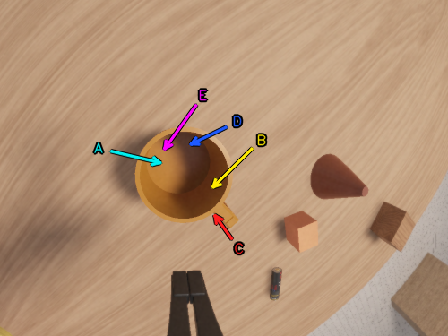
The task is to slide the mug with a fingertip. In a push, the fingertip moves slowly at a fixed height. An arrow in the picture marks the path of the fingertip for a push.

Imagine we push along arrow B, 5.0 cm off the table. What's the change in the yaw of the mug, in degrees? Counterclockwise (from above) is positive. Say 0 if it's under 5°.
-23
